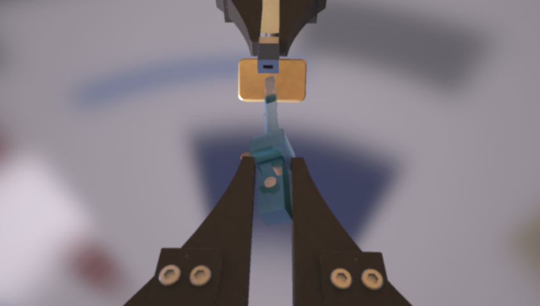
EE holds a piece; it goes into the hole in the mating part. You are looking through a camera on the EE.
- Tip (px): (269, 78)
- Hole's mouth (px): (268, 66)

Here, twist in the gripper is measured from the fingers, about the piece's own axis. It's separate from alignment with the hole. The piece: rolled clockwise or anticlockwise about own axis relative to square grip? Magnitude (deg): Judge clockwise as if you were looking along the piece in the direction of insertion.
Unclear from this view: somewhere between 8.0° anticlockwise and 37.0° anticlockwise. A closer look or another angle would help.

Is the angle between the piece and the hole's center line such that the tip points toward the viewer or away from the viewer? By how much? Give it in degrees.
Away, 0.9°

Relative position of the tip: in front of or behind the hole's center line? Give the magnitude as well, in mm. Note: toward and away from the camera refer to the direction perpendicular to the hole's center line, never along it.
Behind, 1.4 mm

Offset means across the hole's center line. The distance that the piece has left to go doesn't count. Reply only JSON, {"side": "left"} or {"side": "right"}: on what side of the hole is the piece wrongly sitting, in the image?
{"side": "right"}
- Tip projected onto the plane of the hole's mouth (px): (270, 69)

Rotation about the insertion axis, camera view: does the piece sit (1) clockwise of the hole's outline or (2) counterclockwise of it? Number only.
2
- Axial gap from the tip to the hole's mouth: 8.0 mm

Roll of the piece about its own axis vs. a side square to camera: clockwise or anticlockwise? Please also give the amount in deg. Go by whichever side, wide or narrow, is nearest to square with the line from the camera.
Unclear from this view: probably between 12.0° anticlockwise and 40.0° anticlockwise. I'd look again from closer, or from another side.

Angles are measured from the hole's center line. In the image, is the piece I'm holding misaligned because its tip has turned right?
No

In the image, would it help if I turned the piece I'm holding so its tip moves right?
Yes
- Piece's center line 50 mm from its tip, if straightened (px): (267, 152)
